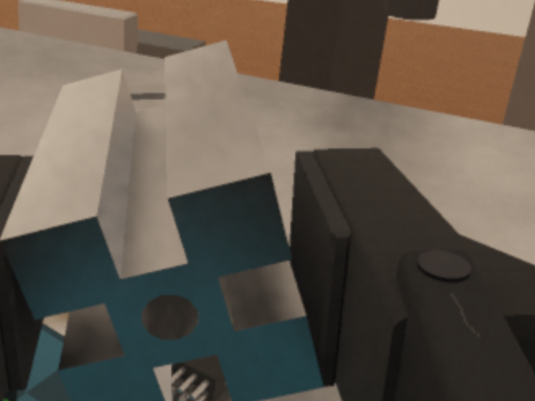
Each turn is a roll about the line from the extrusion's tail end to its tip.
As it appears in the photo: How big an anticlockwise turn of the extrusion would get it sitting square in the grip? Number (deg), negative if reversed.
-15
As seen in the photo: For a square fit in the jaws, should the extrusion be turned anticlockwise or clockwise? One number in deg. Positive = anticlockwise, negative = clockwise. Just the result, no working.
-15
